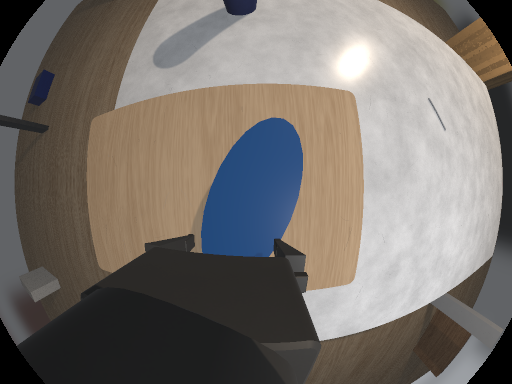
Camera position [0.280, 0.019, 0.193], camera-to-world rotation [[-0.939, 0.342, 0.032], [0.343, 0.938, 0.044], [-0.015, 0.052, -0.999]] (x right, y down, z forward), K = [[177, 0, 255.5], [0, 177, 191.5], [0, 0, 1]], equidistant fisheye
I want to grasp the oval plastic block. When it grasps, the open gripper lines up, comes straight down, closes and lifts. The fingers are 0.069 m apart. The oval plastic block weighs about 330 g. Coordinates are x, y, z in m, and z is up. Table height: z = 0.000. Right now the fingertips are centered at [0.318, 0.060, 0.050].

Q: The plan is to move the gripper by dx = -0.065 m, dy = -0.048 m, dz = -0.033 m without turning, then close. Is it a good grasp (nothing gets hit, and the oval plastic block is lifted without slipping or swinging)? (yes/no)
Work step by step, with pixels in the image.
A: Open fingertips: [247, 165] and [314, 168]
Their height above the table: 0.017 m
Way in: a finger hits the oval plastic block at [240, 169].
Answer: no

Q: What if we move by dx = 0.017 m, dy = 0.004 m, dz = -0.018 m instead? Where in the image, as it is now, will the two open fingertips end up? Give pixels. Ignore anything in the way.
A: [187, 243] and [256, 247]

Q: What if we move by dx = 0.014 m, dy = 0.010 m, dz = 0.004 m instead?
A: [184, 255] and [262, 261]
